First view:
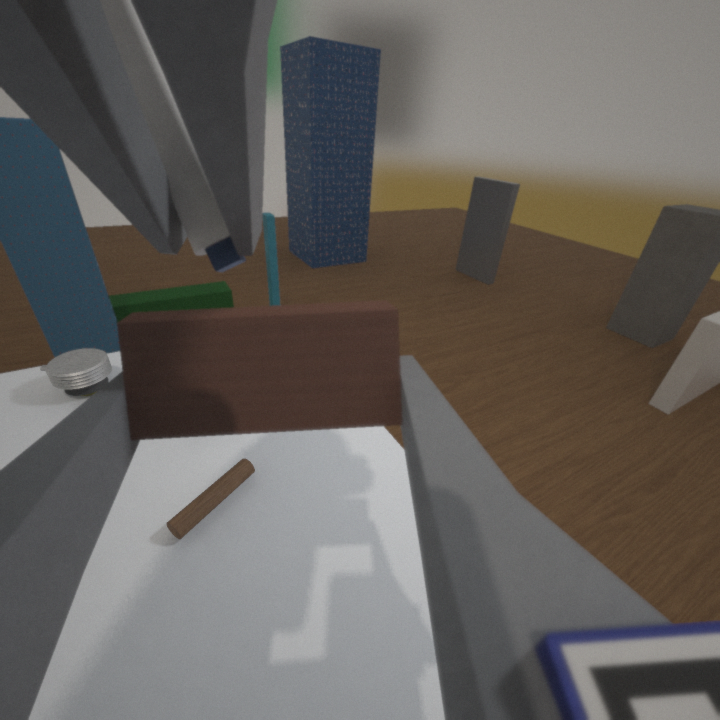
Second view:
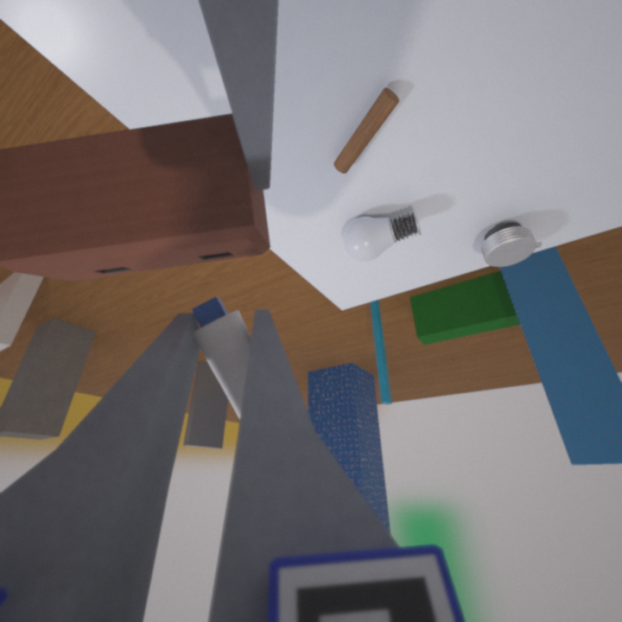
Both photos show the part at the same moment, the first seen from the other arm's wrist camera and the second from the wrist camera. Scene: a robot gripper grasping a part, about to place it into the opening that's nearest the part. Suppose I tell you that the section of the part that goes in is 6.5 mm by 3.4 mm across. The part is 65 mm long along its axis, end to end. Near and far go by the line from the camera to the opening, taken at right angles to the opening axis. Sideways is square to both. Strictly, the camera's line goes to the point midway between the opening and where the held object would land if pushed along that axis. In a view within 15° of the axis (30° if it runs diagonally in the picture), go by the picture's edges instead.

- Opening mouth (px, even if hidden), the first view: (205, 311)
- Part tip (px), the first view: (231, 266)
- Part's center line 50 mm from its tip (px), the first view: (122, 39)
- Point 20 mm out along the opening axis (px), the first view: (196, 216)
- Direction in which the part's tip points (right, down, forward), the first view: [0.40, 0.91, 0.13]
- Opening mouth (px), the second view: (216, 256)
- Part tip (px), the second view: (206, 303)
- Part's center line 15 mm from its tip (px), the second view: (234, 358)
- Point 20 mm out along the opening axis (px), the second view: (226, 342)
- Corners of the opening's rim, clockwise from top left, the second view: (198, 256), (228, 252), (233, 255), (204, 259)
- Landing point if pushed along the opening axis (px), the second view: (201, 262)
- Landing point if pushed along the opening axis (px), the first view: (234, 311)

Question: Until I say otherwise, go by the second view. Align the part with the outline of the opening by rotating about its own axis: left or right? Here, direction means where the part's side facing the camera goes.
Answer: Left

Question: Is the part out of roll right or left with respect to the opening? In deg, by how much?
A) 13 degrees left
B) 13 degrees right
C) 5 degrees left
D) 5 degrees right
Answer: D

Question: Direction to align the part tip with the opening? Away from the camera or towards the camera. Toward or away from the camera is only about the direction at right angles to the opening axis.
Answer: Towards

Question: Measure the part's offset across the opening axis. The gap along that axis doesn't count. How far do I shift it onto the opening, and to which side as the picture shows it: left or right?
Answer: 3.6 mm to the right

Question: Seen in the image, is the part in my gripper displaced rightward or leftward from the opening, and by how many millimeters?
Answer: Leftward, 3.6 mm

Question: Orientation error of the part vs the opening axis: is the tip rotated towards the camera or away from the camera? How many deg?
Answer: Away, 9 degrees

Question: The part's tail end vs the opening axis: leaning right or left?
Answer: Right
